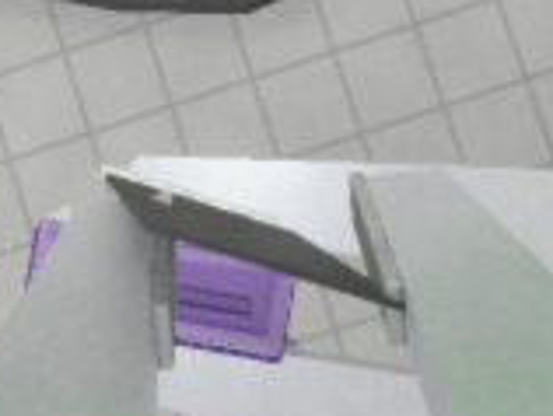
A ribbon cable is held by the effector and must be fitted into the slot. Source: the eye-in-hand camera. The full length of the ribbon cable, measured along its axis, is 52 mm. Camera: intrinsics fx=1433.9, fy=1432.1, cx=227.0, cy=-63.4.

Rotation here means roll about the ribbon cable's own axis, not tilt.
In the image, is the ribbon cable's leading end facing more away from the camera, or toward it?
Away

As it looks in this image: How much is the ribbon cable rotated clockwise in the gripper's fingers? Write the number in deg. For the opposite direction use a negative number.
+24
